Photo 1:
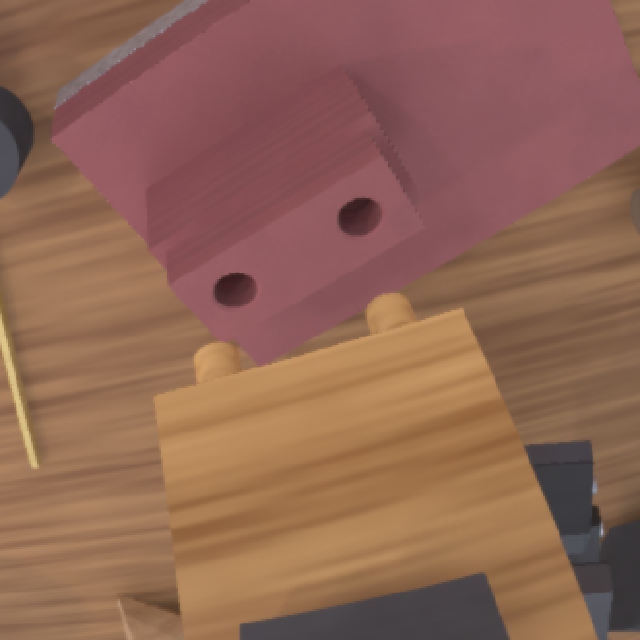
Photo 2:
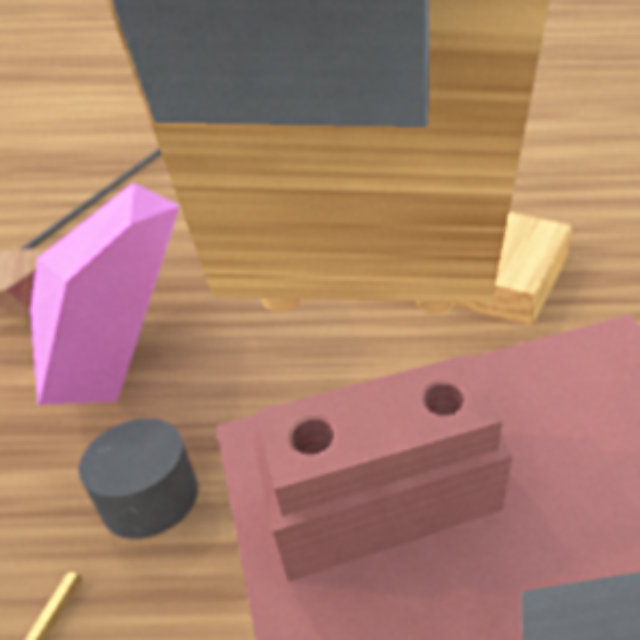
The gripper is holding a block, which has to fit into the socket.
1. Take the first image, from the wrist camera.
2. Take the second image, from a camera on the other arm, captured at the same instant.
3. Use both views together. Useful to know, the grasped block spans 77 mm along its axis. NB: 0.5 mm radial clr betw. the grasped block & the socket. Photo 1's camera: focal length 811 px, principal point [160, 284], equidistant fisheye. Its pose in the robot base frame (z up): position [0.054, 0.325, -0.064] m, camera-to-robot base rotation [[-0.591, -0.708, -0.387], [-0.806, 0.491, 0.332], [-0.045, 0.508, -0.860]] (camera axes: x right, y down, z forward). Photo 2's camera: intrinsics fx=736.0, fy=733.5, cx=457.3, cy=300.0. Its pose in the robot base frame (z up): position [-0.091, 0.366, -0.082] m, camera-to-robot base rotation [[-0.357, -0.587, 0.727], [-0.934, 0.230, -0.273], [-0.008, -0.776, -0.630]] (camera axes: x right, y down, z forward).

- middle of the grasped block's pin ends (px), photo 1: [300, 330]
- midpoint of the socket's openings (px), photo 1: [297, 256]
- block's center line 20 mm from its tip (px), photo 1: [336, 455]
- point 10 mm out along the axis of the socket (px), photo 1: [309, 294]
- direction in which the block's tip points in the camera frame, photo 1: [-0.10, -0.70, 0.70]
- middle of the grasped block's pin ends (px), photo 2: [359, 299]
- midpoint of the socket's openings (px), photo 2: [379, 415]
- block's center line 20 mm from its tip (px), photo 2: [353, 214]
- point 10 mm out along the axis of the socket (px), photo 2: [377, 381]
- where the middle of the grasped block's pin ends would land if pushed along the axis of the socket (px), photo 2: [366, 389]
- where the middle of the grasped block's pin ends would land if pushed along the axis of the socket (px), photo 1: [274, 232]
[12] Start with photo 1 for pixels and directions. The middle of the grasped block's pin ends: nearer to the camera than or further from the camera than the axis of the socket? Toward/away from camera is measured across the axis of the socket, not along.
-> nearer
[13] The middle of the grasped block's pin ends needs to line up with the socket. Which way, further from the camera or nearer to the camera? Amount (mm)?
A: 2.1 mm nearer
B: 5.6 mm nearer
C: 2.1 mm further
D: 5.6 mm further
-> D
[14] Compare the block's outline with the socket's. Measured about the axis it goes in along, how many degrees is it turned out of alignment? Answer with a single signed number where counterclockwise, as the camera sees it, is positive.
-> -19 degrees
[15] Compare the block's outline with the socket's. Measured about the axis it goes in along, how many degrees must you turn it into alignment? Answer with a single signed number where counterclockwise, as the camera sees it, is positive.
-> +19 degrees
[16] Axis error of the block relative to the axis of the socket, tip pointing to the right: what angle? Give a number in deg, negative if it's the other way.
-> -1
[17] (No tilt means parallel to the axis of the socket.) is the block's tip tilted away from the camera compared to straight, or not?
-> no
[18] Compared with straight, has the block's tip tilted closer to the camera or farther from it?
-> Closer to the camera.
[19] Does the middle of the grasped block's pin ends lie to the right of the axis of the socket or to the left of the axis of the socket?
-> left
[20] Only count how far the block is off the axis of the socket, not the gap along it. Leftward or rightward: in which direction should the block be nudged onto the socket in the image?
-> Rightward
